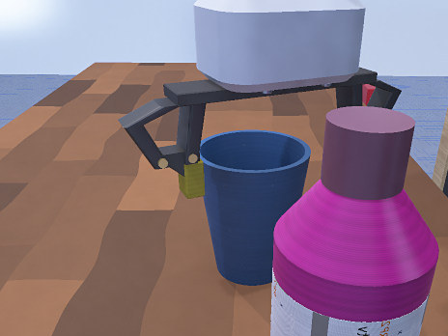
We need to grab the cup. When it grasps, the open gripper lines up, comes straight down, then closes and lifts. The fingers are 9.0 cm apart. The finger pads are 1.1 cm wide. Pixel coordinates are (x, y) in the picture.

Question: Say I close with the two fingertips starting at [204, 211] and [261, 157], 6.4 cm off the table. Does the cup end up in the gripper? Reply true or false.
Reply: true
